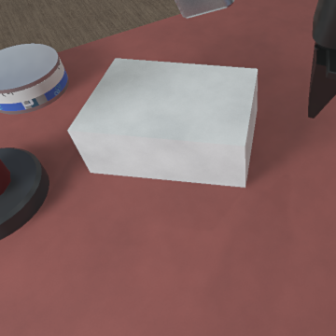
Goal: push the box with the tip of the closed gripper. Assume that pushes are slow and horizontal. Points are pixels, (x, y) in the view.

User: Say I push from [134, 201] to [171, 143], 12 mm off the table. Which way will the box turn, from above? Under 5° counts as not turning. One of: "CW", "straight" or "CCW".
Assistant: straight
